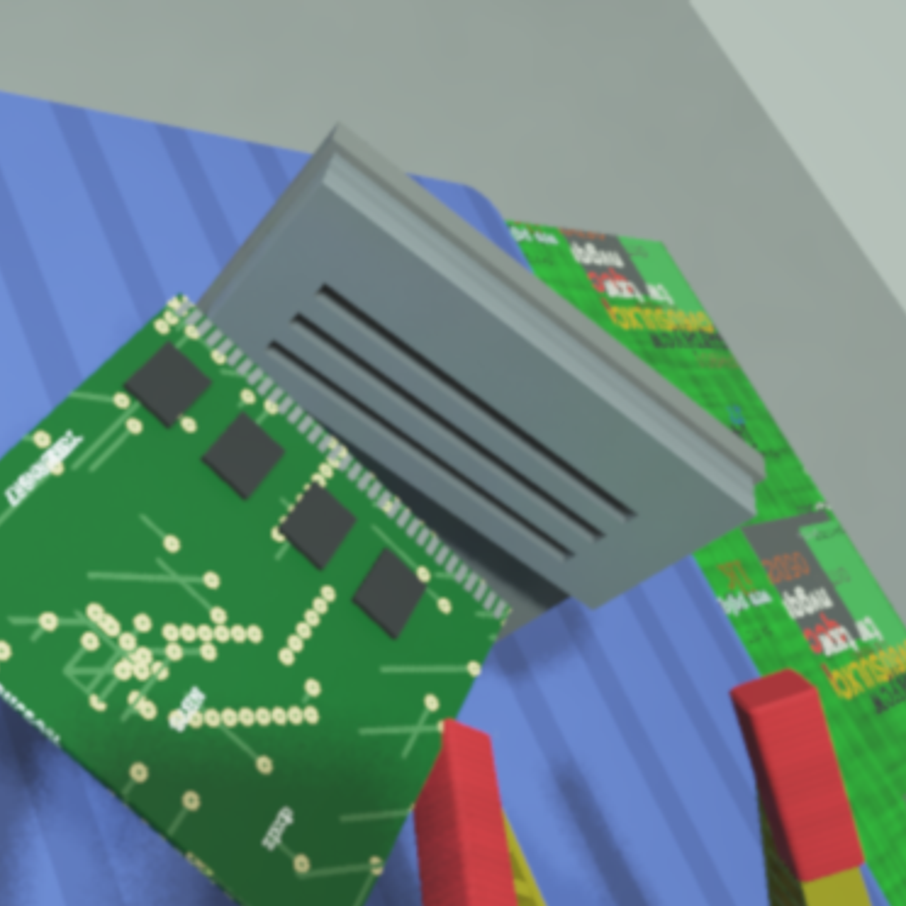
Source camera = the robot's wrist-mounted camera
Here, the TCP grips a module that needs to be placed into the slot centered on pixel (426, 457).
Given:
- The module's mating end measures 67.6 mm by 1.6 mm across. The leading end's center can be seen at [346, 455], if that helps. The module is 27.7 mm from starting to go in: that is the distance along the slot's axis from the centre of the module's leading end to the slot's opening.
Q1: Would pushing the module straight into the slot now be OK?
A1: No. Swing the module's back end 14° right and 2° to the far side, pivoting on its leading end. Shift the module 12 mm right and 21 mm to the far side. Then guide it straight in.
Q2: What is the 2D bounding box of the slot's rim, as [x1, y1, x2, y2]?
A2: [263, 339, 576, 563]
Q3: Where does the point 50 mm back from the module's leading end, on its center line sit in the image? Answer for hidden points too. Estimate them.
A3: [177, 686]
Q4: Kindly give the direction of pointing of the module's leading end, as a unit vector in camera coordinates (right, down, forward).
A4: [0.48, -0.62, 0.62]
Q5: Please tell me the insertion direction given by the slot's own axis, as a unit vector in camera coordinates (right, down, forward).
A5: [0.25, -0.72, 0.65]
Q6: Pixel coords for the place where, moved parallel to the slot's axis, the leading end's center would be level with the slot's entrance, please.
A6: [375, 345]
